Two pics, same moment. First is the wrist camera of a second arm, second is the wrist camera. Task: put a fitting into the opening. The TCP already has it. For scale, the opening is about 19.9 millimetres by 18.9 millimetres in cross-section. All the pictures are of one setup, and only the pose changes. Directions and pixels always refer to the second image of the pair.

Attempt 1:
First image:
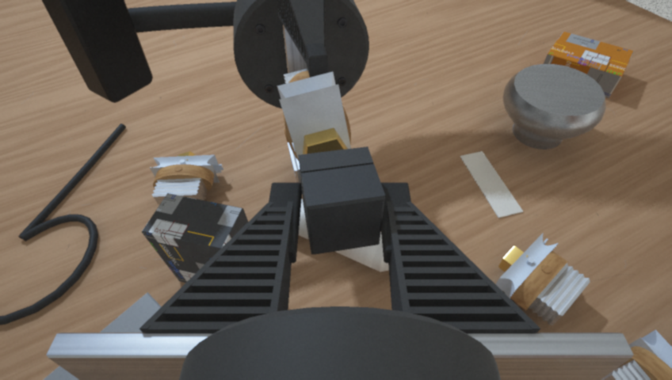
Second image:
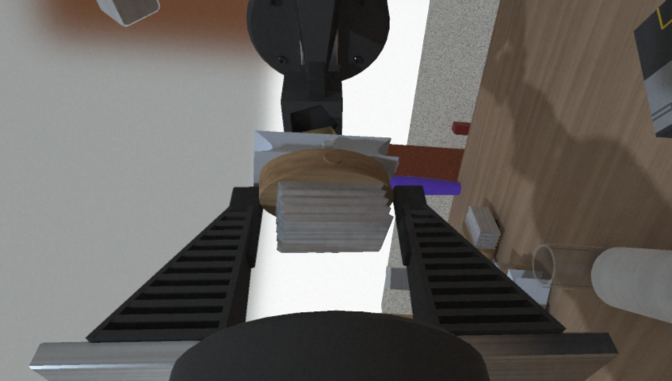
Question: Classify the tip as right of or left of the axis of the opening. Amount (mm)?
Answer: right, 2.9 mm
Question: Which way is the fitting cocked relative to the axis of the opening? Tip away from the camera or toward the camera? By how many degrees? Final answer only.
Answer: away, 1°
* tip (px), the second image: x=319, y=144

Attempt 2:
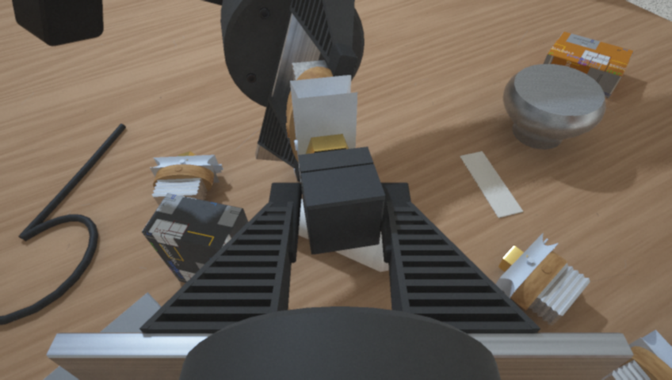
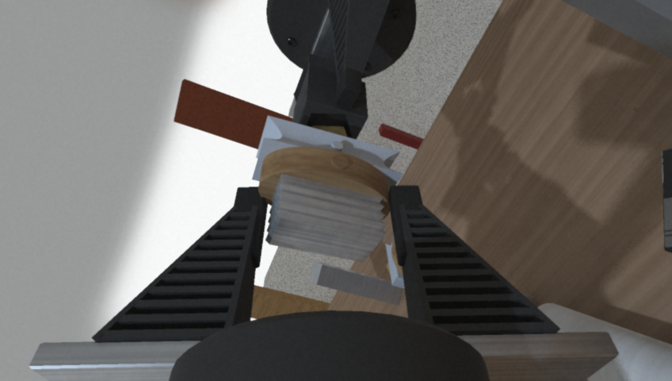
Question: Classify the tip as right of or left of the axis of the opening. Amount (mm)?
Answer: right, 0.1 mm
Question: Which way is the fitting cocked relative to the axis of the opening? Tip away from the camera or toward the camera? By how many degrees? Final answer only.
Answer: 0°
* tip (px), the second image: x=327, y=141

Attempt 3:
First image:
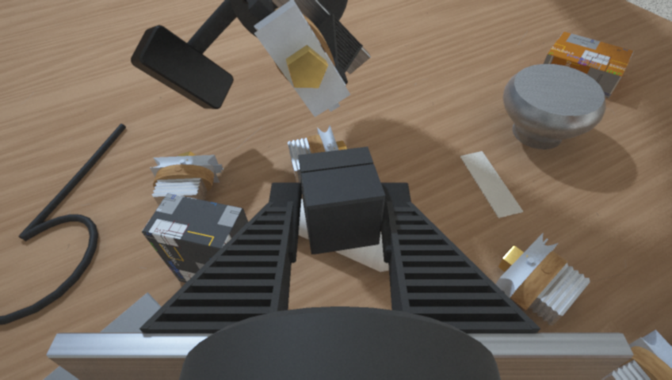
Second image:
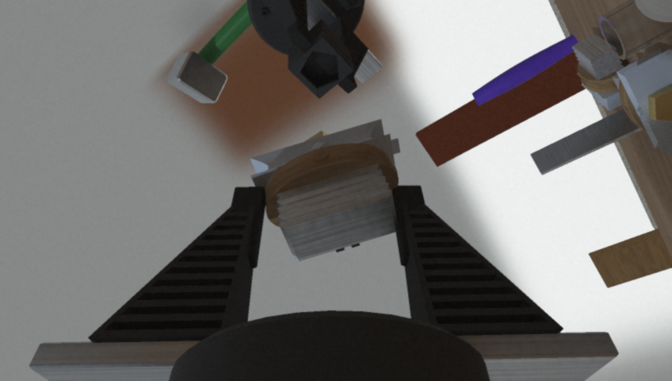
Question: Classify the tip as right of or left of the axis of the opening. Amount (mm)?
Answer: left, 3.7 mm
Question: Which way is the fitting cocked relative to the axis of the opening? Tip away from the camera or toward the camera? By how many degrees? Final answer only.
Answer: away, 5°
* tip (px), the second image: x=320, y=151

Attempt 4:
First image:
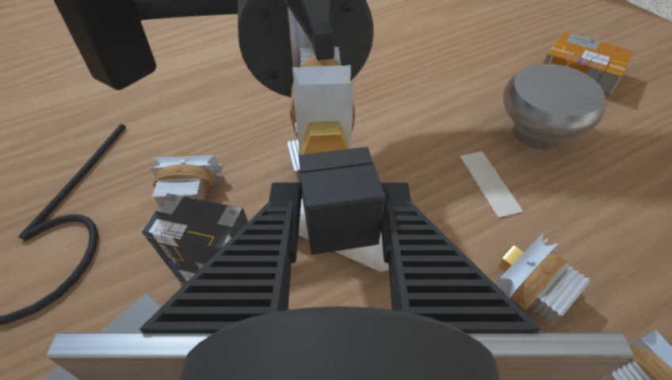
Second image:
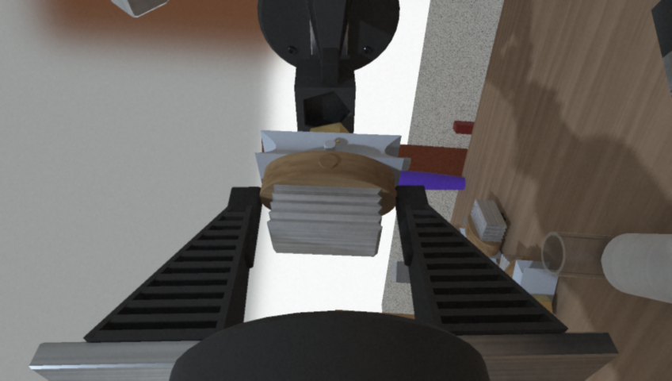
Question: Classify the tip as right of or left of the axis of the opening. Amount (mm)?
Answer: right, 2.5 mm
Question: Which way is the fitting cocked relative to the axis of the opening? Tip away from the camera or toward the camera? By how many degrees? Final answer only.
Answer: toward, 6°
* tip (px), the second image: x=331, y=139

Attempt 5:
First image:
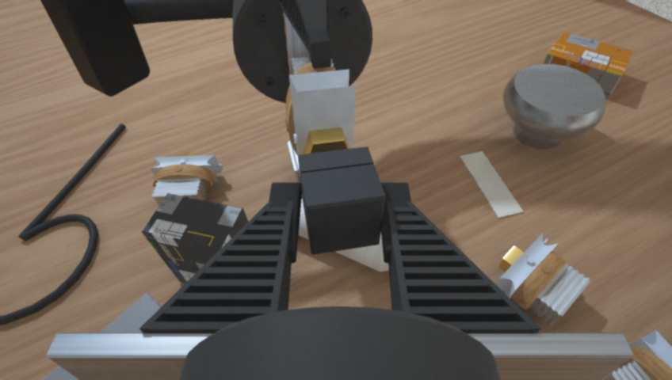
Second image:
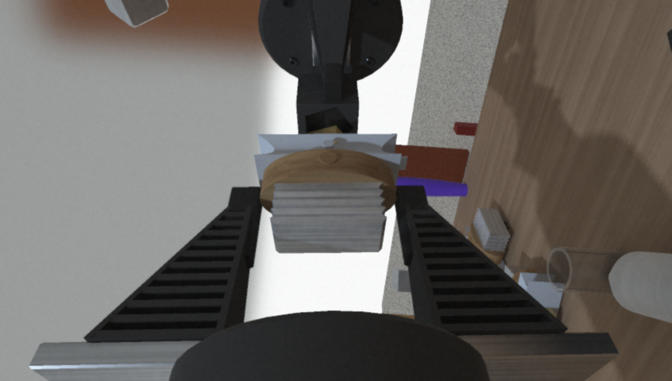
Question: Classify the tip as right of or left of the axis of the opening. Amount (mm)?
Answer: 0.0 mm
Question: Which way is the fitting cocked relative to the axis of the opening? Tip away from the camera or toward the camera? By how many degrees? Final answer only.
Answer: 0°
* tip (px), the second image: x=328, y=144

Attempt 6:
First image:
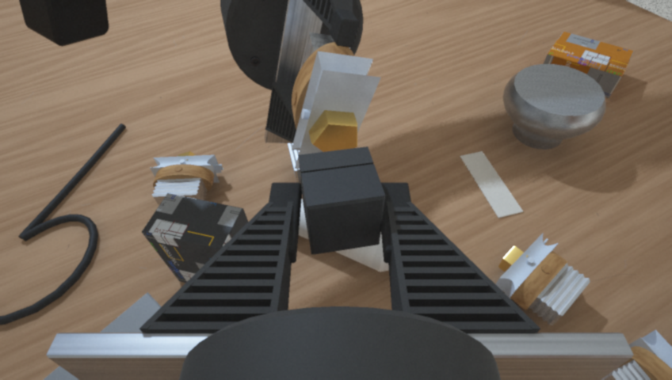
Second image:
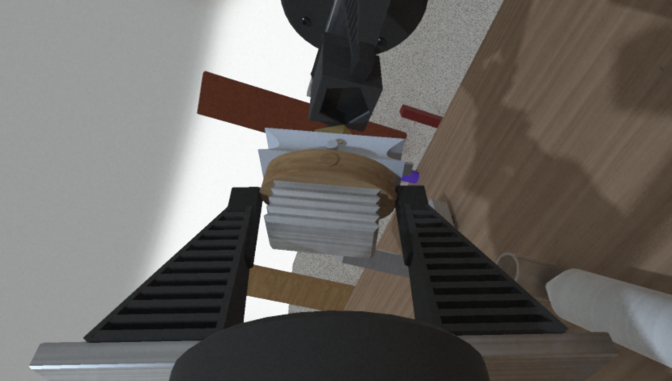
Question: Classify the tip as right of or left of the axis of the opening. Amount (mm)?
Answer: left, 3.3 mm
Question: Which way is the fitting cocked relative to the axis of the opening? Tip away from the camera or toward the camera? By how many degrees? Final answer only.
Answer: away, 3°
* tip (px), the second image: x=336, y=141
